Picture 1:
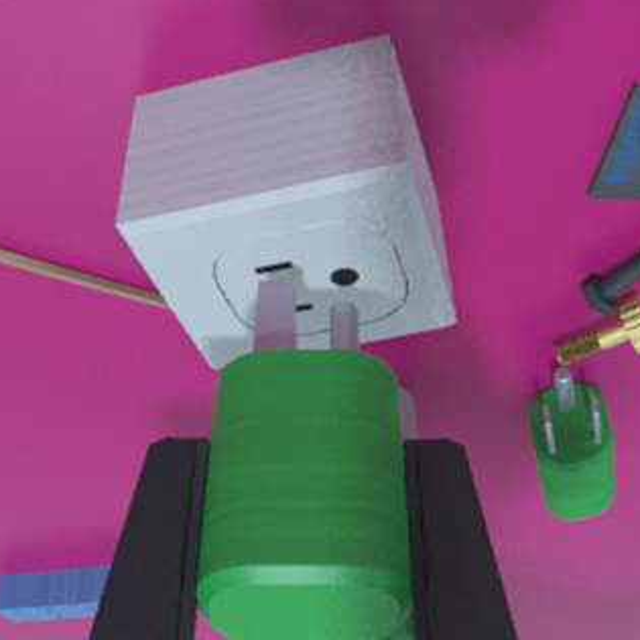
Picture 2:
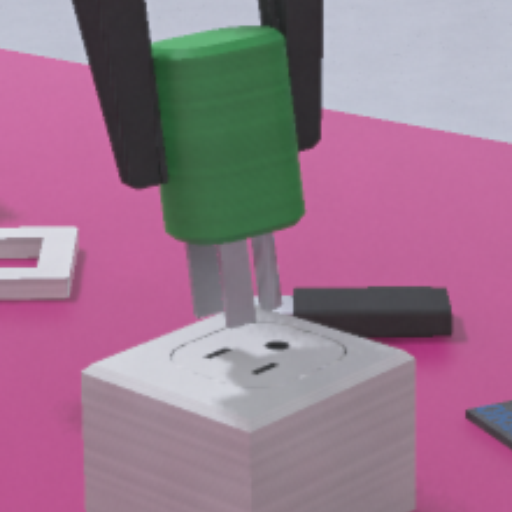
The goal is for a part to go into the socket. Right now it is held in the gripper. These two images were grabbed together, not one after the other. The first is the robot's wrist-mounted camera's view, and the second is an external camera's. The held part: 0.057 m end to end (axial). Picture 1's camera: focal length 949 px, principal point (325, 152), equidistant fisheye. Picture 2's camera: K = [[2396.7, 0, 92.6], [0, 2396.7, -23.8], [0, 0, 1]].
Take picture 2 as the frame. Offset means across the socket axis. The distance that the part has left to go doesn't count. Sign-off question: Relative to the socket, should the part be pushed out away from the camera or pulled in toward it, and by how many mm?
In toward the camera, 2 mm
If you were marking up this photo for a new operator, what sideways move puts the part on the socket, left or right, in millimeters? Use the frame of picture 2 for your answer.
Right, 2 mm
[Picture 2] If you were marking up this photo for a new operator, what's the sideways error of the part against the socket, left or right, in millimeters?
Left, 2 mm
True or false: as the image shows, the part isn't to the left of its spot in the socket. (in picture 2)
False
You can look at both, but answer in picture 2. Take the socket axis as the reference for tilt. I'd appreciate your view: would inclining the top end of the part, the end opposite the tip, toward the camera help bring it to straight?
Yes
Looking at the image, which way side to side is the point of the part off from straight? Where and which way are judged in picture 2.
Right
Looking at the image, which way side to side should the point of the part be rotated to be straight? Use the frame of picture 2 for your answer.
Left
